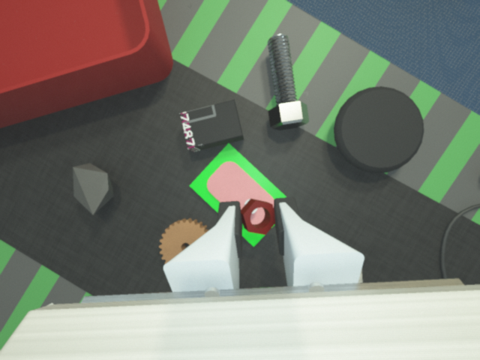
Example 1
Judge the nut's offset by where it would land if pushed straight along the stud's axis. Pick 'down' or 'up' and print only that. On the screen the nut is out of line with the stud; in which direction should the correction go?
down

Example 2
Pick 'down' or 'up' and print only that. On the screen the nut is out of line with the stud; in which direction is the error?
up

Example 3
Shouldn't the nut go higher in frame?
No

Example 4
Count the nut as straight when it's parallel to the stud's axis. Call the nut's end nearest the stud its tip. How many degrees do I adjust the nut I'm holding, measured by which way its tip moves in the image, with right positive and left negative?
18°

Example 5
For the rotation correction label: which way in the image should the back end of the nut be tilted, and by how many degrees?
Left, 18°

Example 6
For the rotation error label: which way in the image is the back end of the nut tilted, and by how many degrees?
Right, 18°

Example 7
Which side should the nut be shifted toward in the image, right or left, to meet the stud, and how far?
Left, 3.2 mm

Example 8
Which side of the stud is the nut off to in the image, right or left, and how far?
Right, 3.2 mm

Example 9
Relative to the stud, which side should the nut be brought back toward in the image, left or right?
Left
